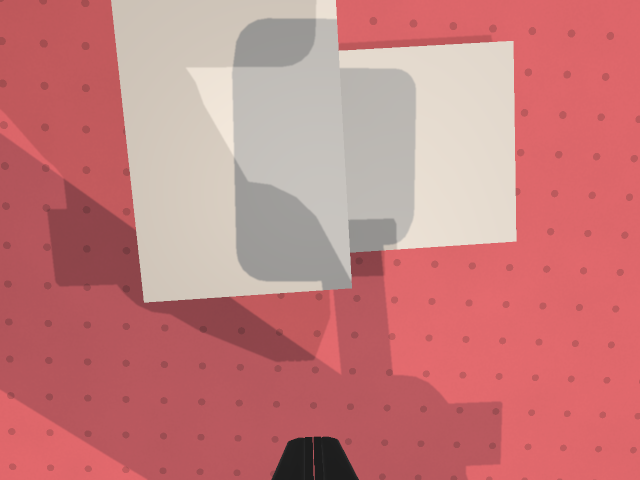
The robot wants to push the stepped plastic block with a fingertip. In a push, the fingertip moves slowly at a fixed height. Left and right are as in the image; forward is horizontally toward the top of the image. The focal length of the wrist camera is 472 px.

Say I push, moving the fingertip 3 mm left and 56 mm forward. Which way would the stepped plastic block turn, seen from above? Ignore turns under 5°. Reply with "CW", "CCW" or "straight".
straight

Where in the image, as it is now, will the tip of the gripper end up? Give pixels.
(300, 228)

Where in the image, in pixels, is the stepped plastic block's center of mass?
(295, 154)

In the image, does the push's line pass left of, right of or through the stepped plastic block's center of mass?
Through it
